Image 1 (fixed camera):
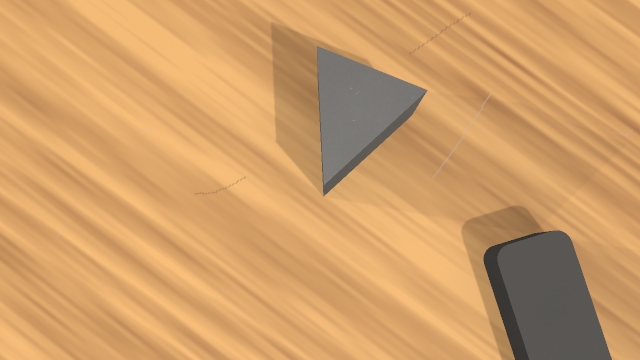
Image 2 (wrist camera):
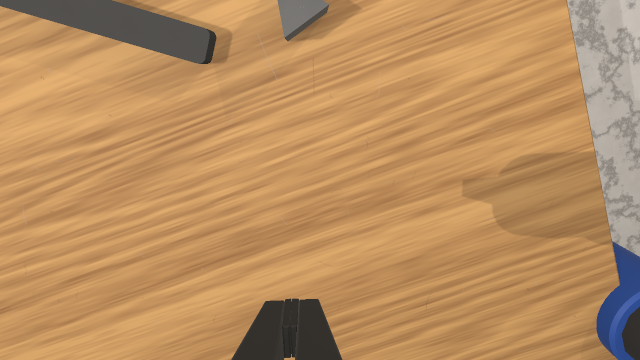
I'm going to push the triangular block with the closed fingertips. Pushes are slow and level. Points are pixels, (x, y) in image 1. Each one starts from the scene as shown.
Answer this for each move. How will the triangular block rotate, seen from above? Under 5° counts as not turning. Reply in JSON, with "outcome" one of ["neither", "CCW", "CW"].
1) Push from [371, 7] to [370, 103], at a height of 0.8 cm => {"outcome": "CW"}
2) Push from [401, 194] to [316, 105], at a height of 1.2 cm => {"outcome": "CW"}
